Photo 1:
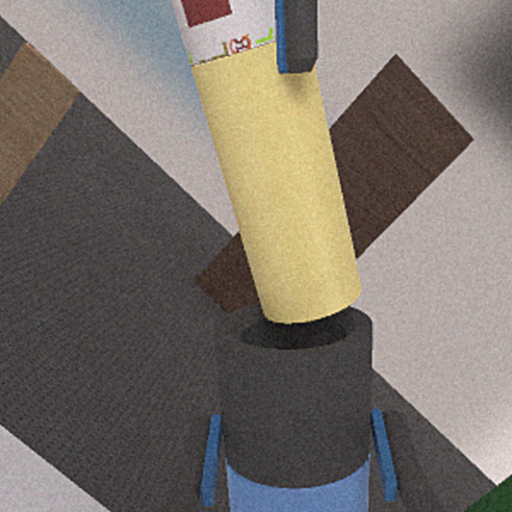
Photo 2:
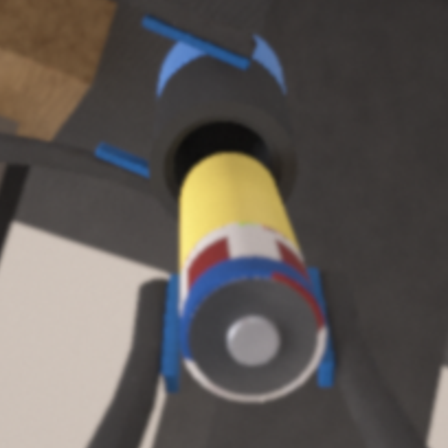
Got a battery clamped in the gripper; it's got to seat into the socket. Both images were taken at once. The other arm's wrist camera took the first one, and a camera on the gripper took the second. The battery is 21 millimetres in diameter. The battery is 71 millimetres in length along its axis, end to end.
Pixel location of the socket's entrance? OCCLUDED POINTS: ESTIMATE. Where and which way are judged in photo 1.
[292, 325]
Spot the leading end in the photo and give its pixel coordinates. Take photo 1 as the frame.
[312, 301]
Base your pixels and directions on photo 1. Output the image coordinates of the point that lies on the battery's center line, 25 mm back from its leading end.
[282, 181]
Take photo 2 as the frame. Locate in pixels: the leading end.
[229, 199]
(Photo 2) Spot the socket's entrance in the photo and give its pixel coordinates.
[222, 170]
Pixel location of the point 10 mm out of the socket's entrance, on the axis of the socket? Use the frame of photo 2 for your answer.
[223, 192]
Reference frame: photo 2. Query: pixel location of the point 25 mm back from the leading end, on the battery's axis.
[235, 236]
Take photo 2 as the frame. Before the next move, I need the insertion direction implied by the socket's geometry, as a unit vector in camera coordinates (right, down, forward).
[0.01, -0.55, 0.83]
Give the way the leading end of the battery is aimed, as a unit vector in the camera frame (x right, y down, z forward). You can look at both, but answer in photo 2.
[-0.02, -0.36, 0.93]
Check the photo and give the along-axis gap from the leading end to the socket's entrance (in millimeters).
4
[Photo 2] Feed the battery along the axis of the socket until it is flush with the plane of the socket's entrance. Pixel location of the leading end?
[228, 191]
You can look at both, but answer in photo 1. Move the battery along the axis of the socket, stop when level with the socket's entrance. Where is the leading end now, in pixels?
[312, 318]
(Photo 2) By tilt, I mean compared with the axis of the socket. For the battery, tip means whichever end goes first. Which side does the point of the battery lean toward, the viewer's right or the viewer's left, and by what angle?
The viewer's left, 2°
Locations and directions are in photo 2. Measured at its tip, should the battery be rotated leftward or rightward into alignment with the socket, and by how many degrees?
Rightward, 2°
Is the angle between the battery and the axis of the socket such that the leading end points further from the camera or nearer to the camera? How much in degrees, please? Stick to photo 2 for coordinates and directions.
13° further
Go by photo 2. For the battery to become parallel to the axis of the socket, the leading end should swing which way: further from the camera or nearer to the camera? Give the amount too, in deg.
13° nearer
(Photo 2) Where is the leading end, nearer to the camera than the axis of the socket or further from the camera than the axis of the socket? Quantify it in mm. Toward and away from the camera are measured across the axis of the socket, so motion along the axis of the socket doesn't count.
5 mm further
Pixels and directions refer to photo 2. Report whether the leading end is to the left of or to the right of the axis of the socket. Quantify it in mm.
1 mm right
